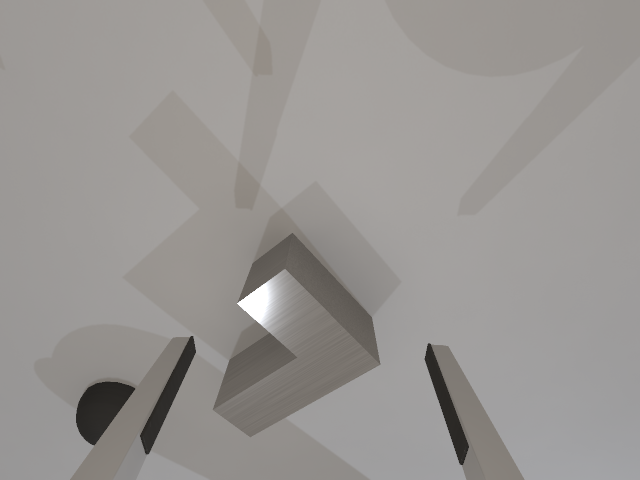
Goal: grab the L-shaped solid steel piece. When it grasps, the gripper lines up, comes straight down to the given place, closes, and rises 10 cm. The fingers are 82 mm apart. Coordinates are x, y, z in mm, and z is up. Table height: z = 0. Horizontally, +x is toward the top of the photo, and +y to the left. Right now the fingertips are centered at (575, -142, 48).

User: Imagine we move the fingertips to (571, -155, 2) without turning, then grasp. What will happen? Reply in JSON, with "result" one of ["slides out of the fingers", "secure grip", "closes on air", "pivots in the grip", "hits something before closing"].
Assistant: {"result": "pivots in the grip"}

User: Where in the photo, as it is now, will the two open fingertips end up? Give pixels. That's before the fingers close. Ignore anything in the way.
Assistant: (255, 283) and (427, 288)
